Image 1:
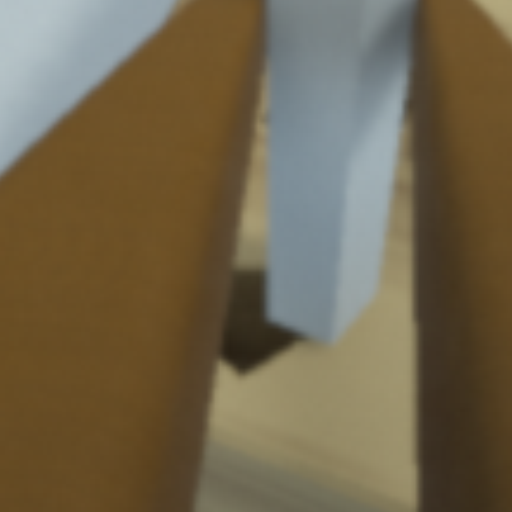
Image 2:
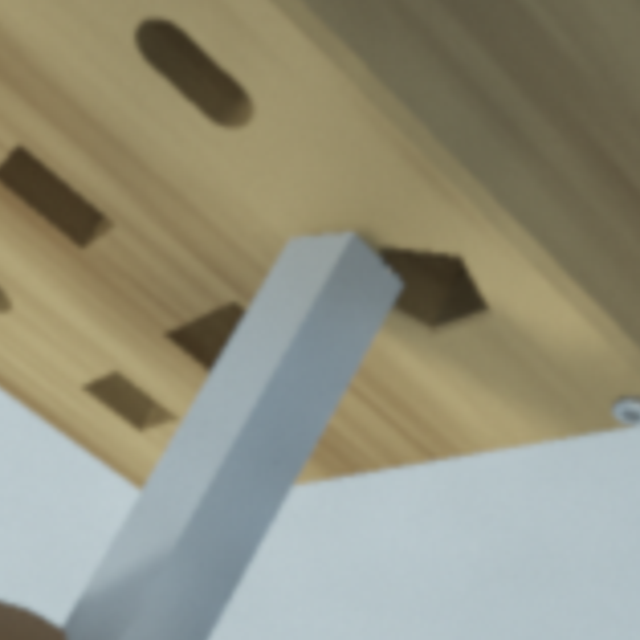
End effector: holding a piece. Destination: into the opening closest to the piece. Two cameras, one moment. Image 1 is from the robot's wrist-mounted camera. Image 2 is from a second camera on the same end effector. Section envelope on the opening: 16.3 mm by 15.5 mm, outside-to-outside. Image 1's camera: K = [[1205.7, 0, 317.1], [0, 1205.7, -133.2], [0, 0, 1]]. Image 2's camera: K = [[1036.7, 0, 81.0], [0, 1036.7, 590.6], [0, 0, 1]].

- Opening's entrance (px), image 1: x=247, y=314
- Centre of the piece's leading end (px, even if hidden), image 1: x=317, y=290
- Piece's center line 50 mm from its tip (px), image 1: x=330, y=92
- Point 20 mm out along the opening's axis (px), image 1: x=239, y=248
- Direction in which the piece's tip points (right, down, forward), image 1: [-0.03, 0.70, 0.71]
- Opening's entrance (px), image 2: x=423, y=290
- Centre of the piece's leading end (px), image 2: x=345, y=269
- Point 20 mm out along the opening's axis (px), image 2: x=362, y=417
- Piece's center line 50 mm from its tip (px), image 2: x=165, y=586
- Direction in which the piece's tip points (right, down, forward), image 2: [0.49, -0.84, 0.23]
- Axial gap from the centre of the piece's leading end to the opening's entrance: 0 mm
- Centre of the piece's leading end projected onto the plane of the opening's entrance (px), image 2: x=346, y=266
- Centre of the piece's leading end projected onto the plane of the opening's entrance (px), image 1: x=317, y=292
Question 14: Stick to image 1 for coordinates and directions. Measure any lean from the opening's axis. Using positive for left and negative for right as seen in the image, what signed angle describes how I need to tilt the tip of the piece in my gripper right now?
-2°
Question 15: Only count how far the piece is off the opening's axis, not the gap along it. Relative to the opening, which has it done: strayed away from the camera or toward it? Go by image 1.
away
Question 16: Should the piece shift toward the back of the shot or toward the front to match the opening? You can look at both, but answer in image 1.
Toward the front
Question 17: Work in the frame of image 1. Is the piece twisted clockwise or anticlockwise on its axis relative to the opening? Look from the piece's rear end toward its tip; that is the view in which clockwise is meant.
Anticlockwise
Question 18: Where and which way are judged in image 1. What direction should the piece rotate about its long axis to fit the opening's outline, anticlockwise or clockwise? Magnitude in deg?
Clockwise, 17°
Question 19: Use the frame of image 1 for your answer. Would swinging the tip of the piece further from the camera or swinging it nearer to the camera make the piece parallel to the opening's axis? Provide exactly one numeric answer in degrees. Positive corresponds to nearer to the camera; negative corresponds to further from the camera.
0
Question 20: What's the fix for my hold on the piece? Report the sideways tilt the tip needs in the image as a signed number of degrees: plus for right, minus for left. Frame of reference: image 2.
-2°
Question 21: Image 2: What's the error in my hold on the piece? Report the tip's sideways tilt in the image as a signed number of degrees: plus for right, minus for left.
2°
